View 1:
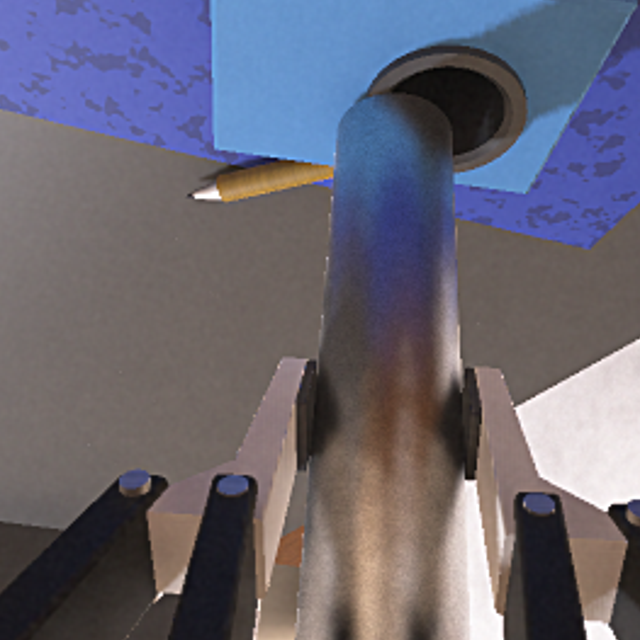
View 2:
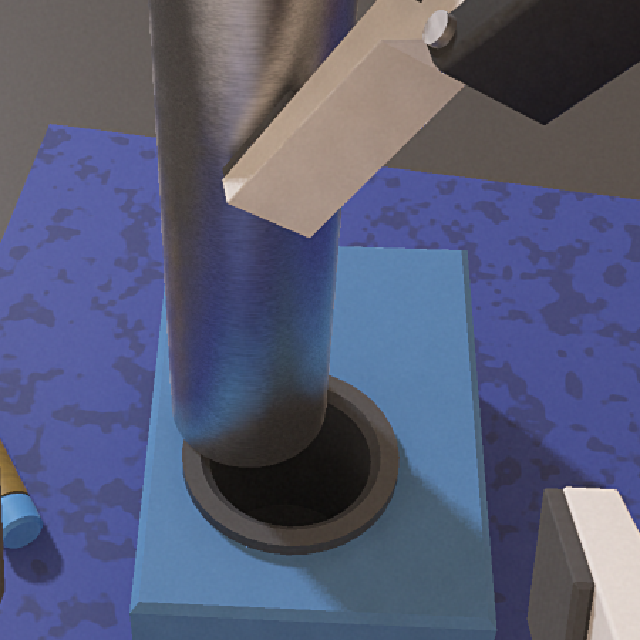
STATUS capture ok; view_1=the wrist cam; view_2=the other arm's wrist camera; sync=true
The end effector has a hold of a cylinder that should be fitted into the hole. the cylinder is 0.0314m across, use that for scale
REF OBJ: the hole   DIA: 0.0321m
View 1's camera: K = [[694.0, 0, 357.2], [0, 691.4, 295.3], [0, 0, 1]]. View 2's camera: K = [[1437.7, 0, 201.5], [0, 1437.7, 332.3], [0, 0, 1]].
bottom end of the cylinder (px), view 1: (394, 137)
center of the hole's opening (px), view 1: (444, 120)
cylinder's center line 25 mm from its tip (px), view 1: (392, 208)
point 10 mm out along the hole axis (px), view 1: (444, 148)
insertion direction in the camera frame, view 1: [0.04, -0.85, 0.52]
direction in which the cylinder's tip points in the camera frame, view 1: [0.04, -0.85, 0.52]
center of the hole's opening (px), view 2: (290, 452)
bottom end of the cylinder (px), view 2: (248, 404)
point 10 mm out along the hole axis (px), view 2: (291, 422)
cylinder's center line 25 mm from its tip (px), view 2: (249, 324)
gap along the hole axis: 0.2 mm
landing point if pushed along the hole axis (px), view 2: (248, 404)
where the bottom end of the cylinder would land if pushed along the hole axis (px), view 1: (394, 136)
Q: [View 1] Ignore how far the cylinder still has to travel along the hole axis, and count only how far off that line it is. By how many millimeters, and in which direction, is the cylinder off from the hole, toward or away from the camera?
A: 5.8 mm away from the camera
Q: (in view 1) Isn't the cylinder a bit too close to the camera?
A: No
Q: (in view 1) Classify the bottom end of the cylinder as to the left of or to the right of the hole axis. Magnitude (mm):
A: 13.3 mm left
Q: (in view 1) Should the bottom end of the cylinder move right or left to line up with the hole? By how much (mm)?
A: 13.3 mm right
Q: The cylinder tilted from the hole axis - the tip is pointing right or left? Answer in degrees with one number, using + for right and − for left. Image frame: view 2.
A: 0
